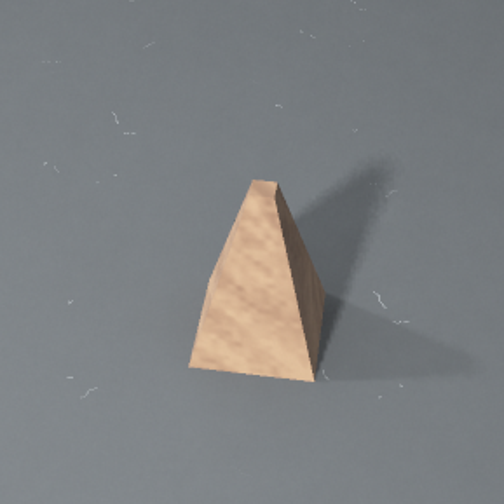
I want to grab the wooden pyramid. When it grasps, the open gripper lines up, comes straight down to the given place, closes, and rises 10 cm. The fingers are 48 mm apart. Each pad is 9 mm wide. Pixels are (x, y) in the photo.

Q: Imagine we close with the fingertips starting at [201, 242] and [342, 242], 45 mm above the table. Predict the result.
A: It's held firmly, and lifts cleanly.
